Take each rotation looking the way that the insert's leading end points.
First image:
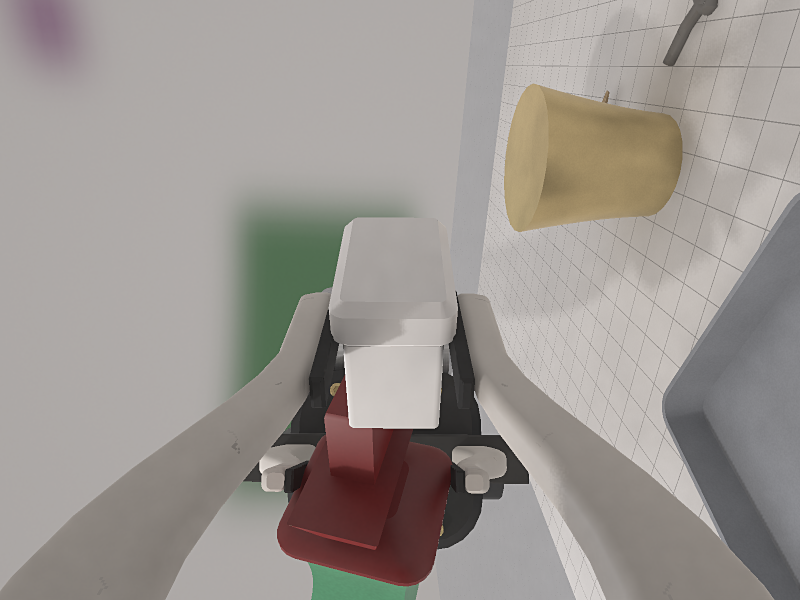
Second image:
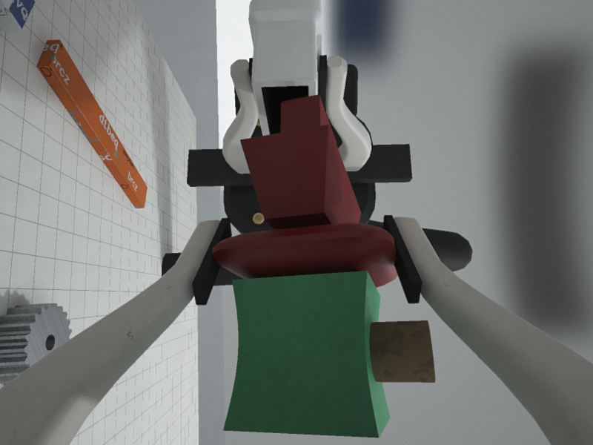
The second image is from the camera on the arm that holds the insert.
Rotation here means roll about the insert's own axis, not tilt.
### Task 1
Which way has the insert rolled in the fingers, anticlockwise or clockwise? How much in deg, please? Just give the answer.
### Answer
Anticlockwise, 13.9°

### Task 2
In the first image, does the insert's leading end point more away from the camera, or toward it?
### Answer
Toward
